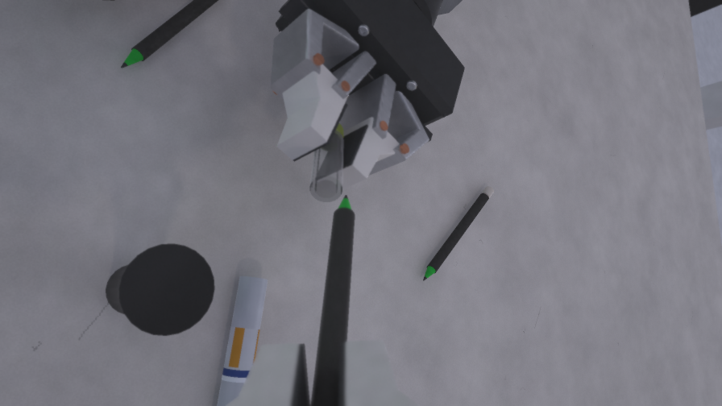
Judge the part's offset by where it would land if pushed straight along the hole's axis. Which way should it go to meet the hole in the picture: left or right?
Left

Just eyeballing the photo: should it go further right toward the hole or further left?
It should go further left.

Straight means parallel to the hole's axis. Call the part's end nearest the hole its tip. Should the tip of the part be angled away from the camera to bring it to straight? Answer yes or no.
yes

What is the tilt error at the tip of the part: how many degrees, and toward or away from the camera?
3° toward the camera

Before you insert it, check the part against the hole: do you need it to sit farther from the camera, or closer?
Closer

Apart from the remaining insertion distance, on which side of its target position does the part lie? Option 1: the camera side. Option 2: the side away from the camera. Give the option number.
2

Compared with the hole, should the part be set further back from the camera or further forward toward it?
Further forward

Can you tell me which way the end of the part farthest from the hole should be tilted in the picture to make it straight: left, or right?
Right

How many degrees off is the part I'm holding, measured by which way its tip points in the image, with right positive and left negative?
3°

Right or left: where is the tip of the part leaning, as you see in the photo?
right
